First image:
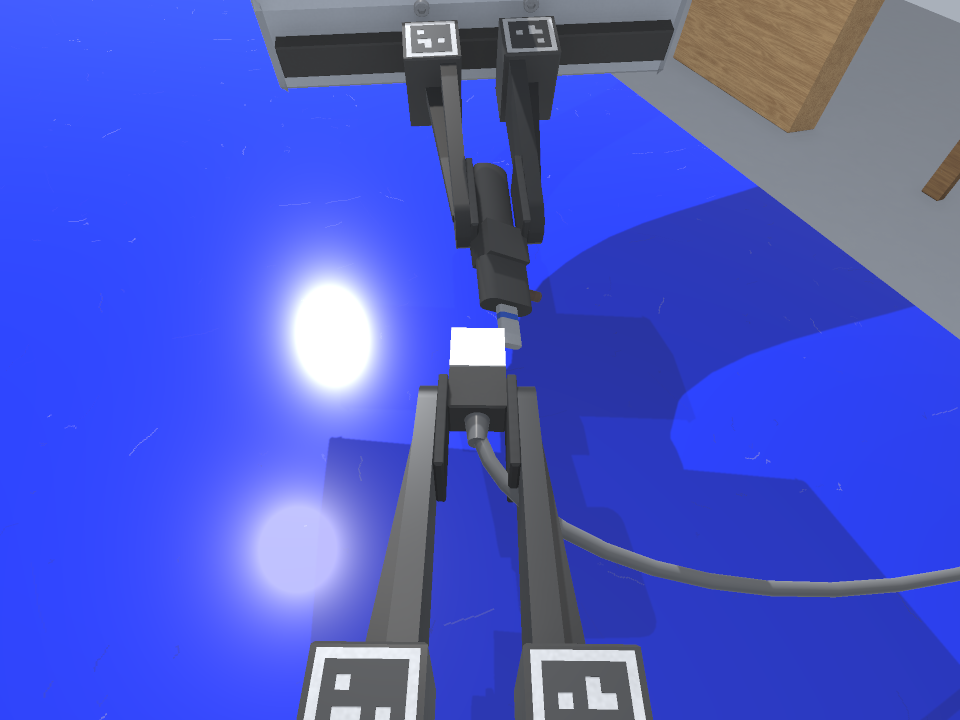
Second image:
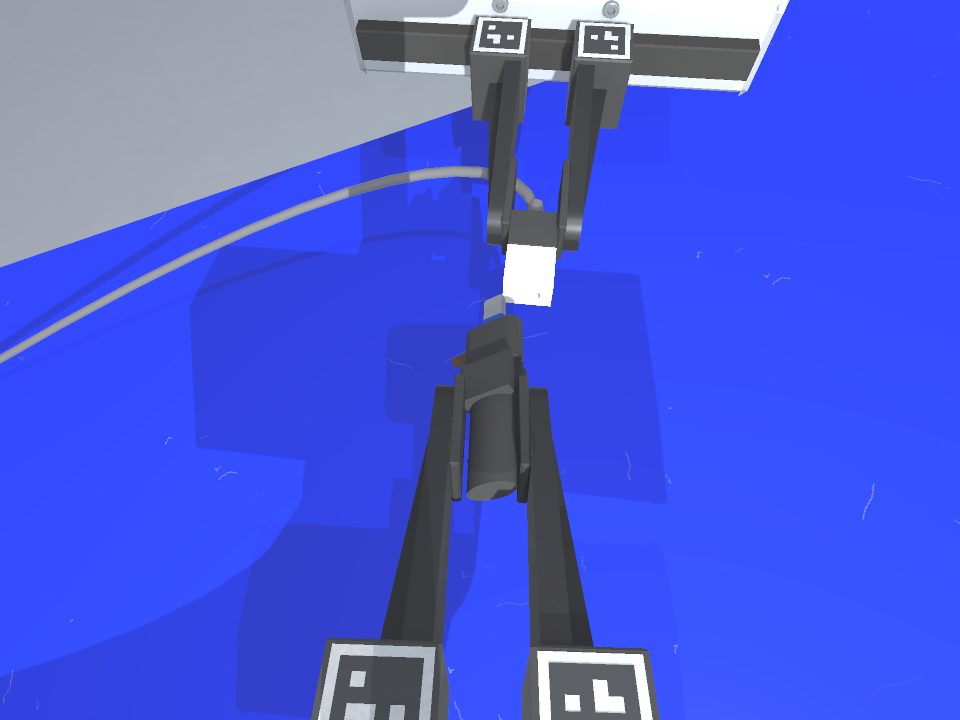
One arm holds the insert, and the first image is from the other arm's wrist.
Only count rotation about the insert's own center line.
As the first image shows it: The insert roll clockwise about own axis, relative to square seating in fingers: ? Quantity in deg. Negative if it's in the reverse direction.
+31

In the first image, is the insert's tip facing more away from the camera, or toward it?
Toward
